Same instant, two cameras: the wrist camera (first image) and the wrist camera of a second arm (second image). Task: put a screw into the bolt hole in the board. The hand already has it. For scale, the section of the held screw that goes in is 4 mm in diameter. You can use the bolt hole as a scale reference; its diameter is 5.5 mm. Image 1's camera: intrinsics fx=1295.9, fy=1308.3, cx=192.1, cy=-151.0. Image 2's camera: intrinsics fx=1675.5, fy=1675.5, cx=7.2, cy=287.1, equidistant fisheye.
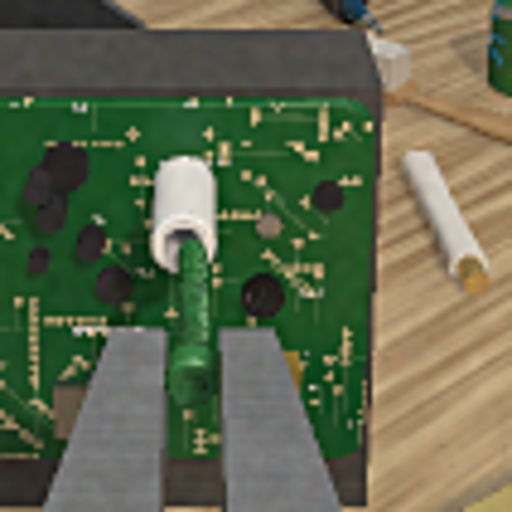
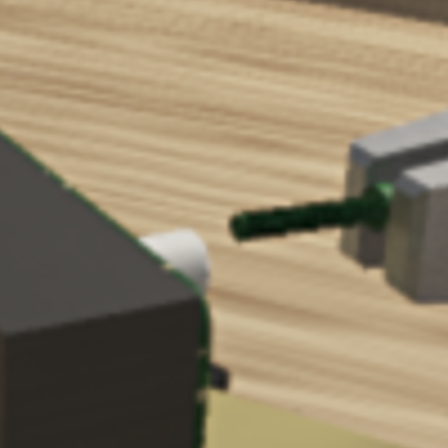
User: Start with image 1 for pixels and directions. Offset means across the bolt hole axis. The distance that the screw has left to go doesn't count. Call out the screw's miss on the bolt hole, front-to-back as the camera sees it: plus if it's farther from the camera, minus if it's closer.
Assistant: -3.4 mm

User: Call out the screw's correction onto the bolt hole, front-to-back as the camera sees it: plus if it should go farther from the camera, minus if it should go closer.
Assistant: +3.4 mm

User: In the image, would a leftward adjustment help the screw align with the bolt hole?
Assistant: Yes

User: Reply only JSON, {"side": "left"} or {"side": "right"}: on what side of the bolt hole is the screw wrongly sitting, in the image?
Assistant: {"side": "right"}
